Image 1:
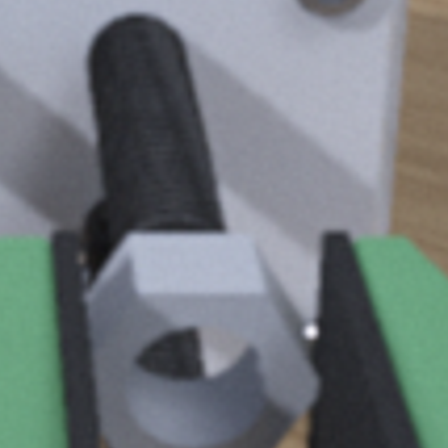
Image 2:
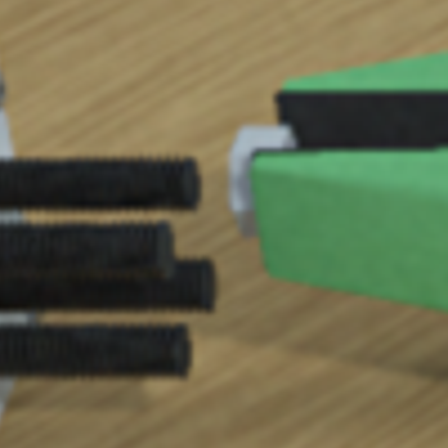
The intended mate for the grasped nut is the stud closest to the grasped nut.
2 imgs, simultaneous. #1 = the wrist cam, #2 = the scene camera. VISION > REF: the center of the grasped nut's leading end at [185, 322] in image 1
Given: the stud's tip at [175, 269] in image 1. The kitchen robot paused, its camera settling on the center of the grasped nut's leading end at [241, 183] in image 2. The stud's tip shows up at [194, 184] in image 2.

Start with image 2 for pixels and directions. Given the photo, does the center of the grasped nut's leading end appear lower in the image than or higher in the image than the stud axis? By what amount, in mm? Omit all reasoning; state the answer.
0.2 mm higher

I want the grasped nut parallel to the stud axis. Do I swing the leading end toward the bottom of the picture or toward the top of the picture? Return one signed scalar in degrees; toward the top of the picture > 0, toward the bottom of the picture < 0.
0
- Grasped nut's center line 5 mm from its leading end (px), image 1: [194, 369]
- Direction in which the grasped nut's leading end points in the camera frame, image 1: [0.00, -0.36, 0.93]
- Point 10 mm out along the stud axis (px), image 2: [266, 184]
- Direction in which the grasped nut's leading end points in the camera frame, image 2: [-0.99, -0.02, 0.12]
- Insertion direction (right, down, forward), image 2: [-0.99, -0.02, 0.12]
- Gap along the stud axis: 6.5 mm
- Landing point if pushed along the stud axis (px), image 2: [194, 183]
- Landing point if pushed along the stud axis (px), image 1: [175, 267]
